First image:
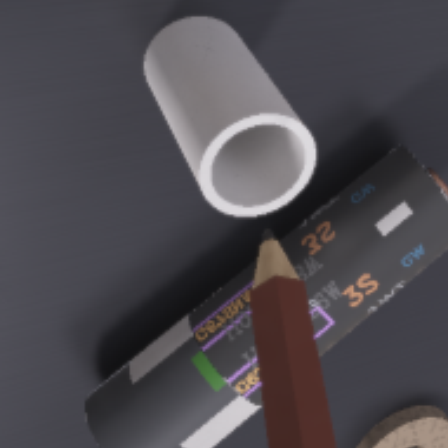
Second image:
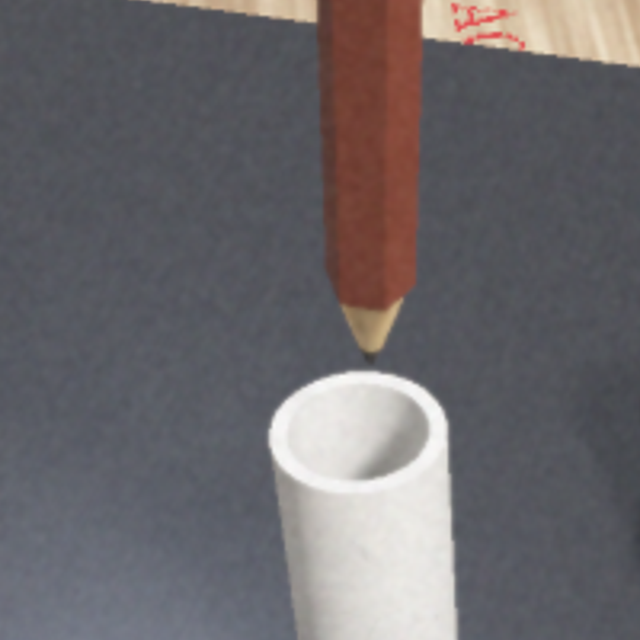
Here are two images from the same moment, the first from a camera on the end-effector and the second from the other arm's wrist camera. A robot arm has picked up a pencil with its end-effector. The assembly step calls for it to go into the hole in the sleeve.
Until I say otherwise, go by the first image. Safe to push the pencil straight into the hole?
Not yet. Tilt the pencil's rear end 13° right and 2° to the near side, pivoting on its leading end. Move the pencil 3.2 mm right. Then push it straight in.
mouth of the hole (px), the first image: [259, 166]
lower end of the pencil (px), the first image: [267, 230]
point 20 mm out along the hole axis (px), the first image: [311, 251]
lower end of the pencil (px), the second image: [370, 360]
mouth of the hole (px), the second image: [358, 431]
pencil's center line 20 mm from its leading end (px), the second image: [370, 202]
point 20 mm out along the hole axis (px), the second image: [341, 250]
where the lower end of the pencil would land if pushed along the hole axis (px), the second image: [378, 454]
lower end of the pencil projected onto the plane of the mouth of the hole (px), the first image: [242, 186]
